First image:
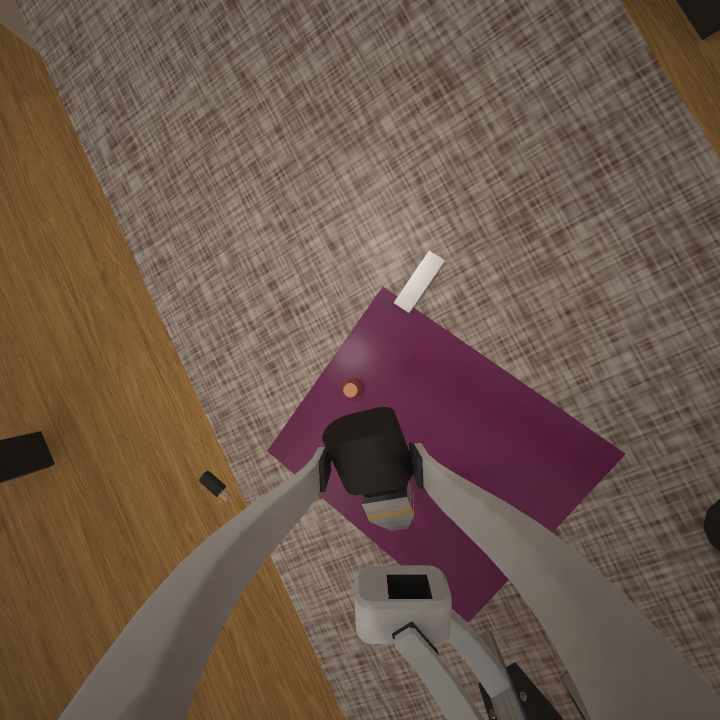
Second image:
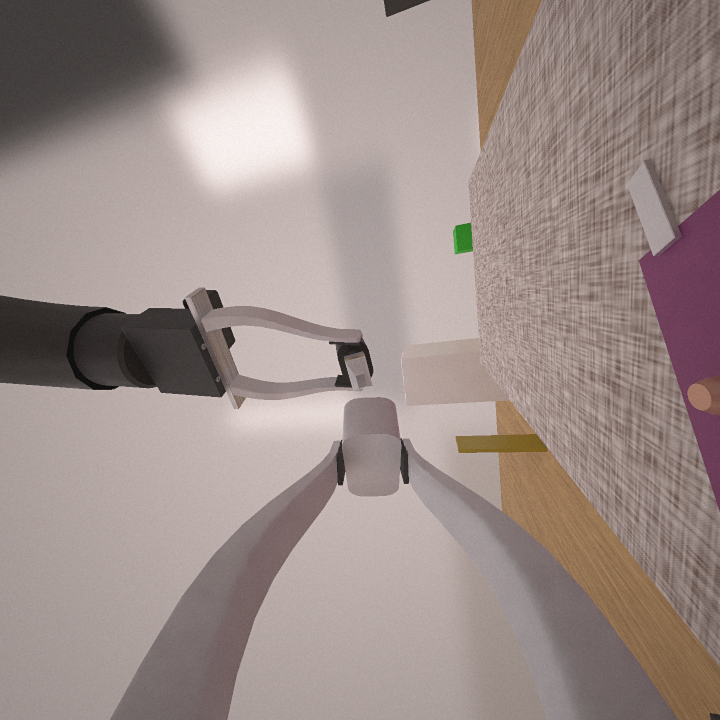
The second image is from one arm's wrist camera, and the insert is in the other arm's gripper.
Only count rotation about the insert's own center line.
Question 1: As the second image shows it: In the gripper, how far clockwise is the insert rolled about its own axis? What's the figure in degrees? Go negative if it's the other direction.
-9
